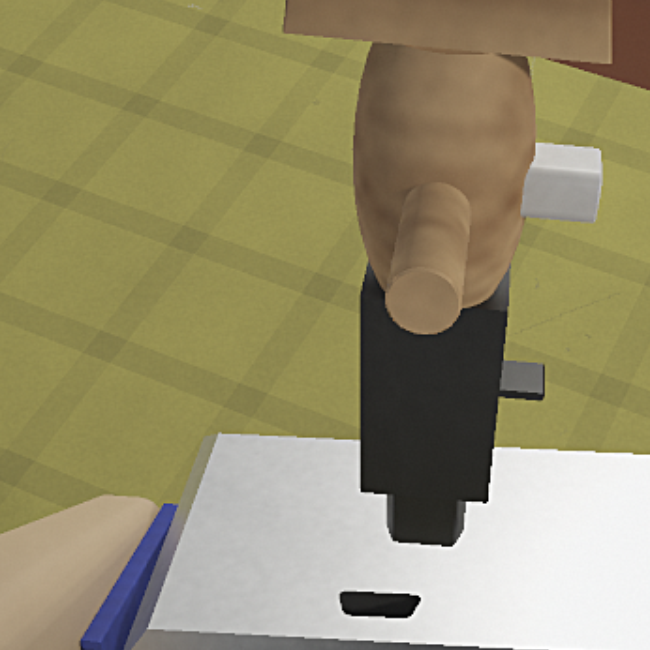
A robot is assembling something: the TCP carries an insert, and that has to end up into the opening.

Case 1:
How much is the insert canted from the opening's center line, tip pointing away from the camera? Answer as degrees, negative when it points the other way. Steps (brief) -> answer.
If it were straight, the insert would be seen about 47° from end-on
It's seen about 47° from end-on
Its back end leans 47 - 47 = 0°
=> 0
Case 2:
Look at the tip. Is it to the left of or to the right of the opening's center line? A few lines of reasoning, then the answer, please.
Tip at (424,536), opening at (378,604)
Gap along the axis ≈ 5.9 mm
Pushed straight in, it lands at (424,606)
Its miss has a component of 46.1 px to the right
Scale that way ≈ 16.13 px/mm
Offset = 46.1 / 16.13 = 2.9 mm
=> Right
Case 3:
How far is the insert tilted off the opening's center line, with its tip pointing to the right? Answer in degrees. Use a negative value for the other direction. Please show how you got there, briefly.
Tip at (424,536)
20 mm back along its center line: (440,214)
If it were straight, that would be at (419,211)
The difference has a component of 21.1 px to the right
At about 22.1 px/mm, that's 21.1 / 22.1 = 1.0 mm
Its back end leans asin(1.0 / 20) = 3° that way, so its tip points to the left
=> -3
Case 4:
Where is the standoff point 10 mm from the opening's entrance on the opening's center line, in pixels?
(371,480)
